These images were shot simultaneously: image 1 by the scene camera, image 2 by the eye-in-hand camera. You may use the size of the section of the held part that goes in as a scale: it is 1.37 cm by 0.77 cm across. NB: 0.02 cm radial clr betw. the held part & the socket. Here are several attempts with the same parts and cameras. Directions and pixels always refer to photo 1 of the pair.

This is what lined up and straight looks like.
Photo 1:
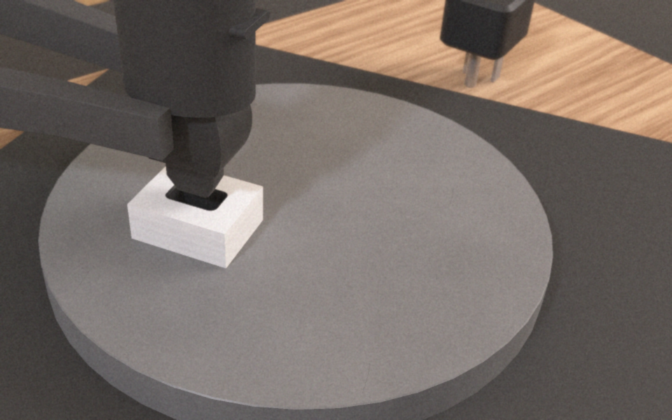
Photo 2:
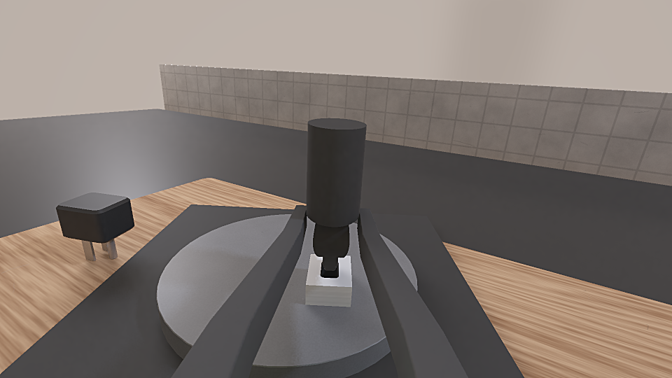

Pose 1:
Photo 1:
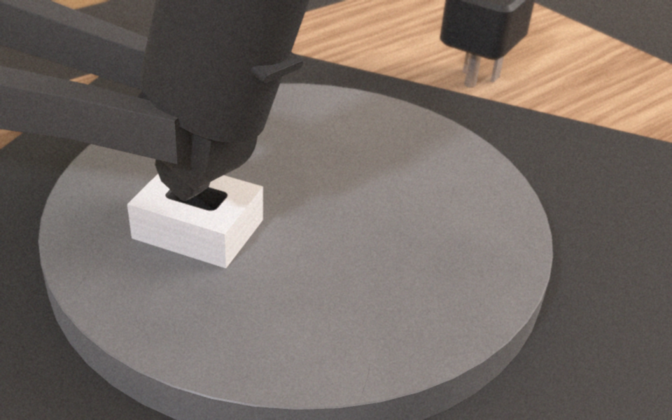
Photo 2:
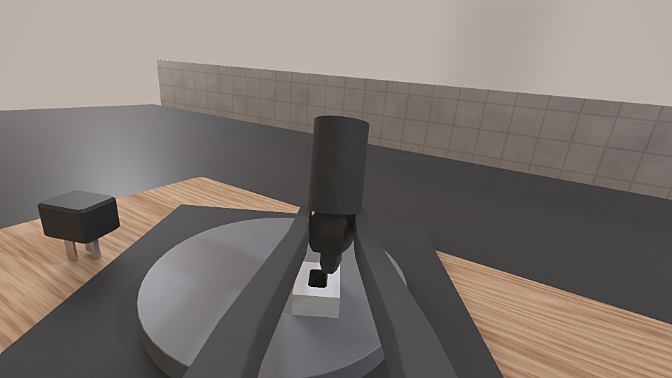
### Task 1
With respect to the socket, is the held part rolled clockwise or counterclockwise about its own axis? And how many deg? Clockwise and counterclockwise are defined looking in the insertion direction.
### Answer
17° clockwise
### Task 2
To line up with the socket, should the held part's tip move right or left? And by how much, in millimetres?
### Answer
4.4 mm right
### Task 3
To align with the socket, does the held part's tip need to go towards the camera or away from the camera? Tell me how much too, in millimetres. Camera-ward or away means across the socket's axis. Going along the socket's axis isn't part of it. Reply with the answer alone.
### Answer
3.8 mm away
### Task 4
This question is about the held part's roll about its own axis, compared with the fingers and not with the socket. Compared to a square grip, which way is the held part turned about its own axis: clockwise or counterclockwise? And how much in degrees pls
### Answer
17° clockwise
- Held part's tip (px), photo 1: (178, 187)
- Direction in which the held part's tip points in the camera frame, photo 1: [-0.32, 0.68, 0.66]
